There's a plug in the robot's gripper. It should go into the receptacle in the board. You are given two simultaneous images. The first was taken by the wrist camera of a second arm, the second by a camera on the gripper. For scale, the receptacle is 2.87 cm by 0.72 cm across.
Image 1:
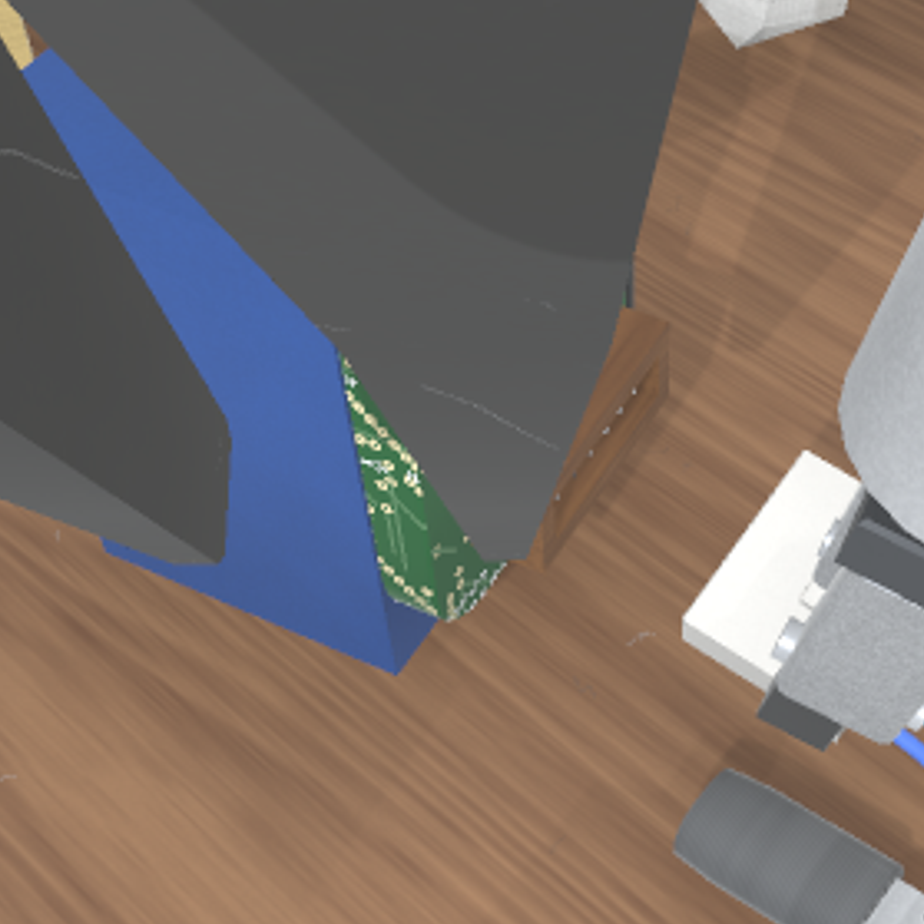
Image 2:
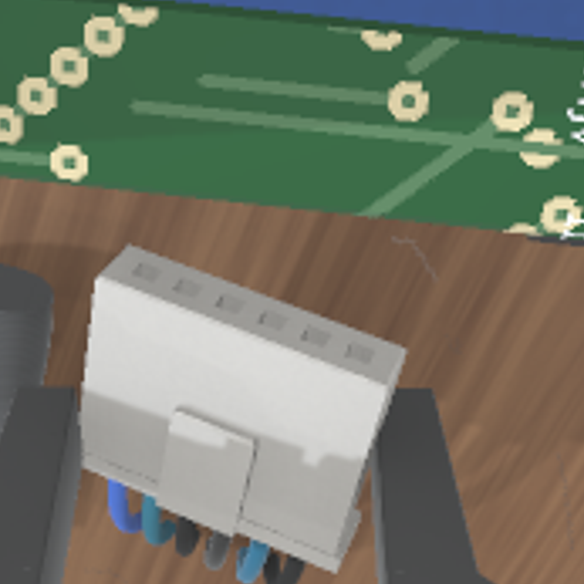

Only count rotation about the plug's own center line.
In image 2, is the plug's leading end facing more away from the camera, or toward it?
Toward
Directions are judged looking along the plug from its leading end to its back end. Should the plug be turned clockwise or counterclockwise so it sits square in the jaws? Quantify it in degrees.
Counterclockwise, 20°
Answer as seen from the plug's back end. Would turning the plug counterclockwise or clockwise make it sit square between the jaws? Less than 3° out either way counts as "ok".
Clockwise
